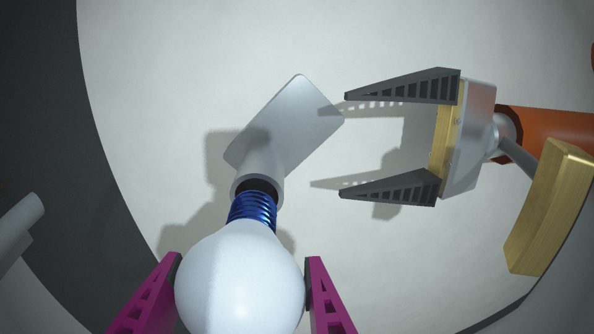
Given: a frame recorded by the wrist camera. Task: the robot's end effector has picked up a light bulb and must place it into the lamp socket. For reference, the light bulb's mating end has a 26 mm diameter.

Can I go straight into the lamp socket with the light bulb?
Yes. It's lined up and straight, so slide it straight in.

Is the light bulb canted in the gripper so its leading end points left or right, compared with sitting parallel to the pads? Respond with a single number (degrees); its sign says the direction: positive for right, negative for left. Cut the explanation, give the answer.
0

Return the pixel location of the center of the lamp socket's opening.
[256, 197]

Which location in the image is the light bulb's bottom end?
[254, 208]

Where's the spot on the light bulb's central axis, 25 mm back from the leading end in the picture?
[249, 238]

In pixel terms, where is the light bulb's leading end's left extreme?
[234, 204]

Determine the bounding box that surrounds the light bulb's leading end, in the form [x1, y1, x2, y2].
[233, 190, 275, 224]

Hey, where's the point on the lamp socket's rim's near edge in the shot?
[260, 178]

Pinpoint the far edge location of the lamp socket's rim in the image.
[253, 214]

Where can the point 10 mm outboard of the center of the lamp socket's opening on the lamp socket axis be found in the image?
[254, 207]

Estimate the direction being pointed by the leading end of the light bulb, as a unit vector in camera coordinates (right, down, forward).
[-0.03, -0.43, 0.90]

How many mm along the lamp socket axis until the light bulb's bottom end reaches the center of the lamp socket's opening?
11 mm

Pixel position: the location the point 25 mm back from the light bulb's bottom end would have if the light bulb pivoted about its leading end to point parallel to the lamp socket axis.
[248, 238]

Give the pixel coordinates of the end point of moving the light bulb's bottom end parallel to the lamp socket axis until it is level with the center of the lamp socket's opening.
[256, 198]
